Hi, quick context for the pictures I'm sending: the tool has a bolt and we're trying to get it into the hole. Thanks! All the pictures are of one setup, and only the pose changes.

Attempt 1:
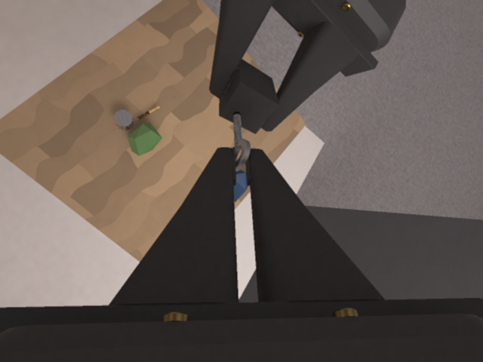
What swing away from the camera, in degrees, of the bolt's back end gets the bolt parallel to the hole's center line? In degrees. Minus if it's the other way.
0

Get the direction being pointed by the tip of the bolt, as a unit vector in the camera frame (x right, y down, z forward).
[-0.05, -0.74, 0.67]

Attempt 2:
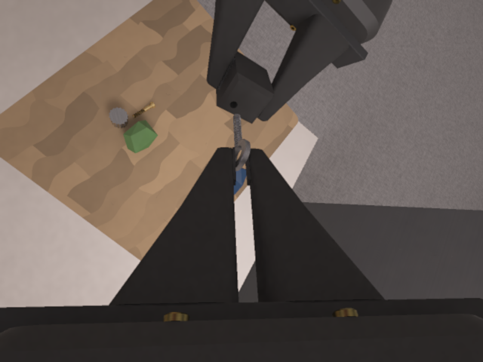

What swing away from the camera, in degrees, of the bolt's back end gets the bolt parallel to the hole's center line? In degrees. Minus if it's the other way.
0

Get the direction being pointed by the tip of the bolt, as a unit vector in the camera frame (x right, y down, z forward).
[-0.05, -0.74, 0.67]

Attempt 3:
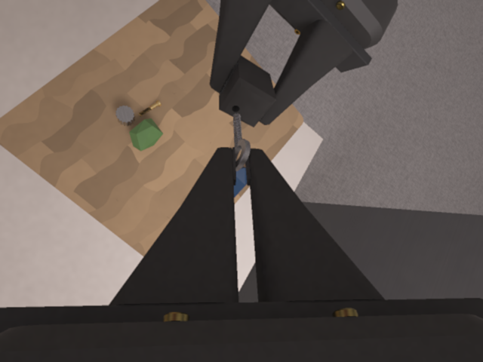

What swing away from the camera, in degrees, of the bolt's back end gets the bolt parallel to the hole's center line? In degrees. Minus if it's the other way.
0

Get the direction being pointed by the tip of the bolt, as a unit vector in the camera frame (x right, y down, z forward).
[-0.04, -0.75, 0.66]

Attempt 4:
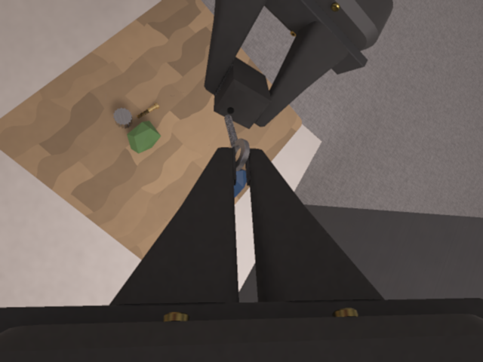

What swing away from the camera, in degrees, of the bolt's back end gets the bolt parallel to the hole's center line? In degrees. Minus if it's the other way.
1

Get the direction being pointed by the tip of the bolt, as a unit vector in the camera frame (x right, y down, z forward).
[-0.19, -0.72, 0.67]

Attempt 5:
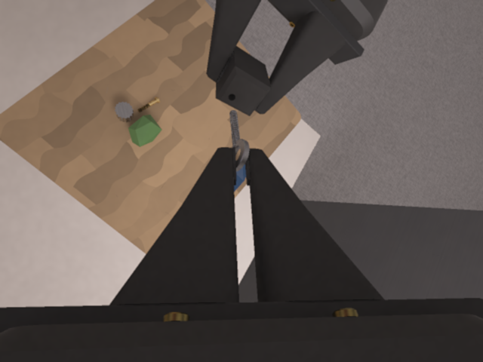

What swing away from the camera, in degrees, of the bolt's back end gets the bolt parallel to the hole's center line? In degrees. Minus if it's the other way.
-5

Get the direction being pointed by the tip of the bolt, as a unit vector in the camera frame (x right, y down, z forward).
[-0.09, -0.80, 0.60]

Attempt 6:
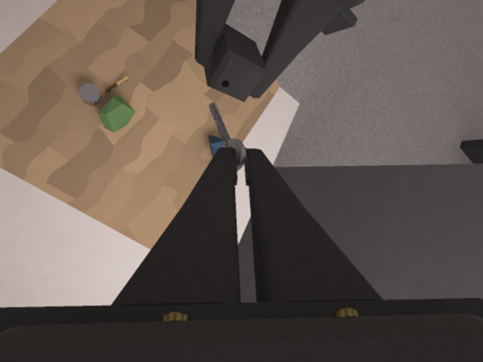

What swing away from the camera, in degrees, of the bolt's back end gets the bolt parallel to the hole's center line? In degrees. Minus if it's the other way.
-12

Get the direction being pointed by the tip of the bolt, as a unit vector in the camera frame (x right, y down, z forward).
[-0.35, -0.86, 0.36]
